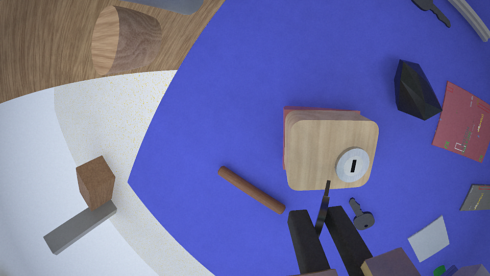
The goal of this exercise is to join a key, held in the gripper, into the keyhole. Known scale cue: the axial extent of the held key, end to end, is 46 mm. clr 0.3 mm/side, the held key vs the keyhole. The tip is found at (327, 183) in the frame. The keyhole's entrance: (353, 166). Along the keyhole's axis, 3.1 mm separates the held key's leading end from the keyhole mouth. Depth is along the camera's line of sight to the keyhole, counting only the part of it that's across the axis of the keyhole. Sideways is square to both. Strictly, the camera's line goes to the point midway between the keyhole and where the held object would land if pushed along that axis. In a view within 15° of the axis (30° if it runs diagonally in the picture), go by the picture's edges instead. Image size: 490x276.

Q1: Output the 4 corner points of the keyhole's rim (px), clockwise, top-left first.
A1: (352, 159), (356, 159), (354, 172), (350, 172)
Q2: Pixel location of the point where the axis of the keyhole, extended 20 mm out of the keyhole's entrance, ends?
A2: (366, 182)
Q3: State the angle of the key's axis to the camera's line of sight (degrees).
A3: 31
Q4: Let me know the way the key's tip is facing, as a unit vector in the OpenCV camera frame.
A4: [0.47, -0.30, 0.83]
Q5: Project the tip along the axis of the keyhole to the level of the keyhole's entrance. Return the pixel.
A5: (326, 181)
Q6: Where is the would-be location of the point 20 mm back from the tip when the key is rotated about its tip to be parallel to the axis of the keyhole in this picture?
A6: (337, 203)
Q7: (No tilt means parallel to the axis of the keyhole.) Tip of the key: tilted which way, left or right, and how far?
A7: 17° to the right
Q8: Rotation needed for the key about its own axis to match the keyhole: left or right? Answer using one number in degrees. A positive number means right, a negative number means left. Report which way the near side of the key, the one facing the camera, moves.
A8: -3
